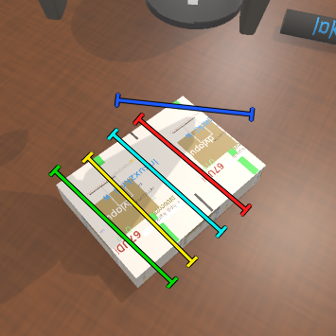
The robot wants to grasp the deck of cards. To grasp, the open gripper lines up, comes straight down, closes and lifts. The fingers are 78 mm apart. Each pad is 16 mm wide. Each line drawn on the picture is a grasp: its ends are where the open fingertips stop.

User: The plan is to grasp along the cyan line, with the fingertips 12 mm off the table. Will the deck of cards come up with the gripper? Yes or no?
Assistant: Yes
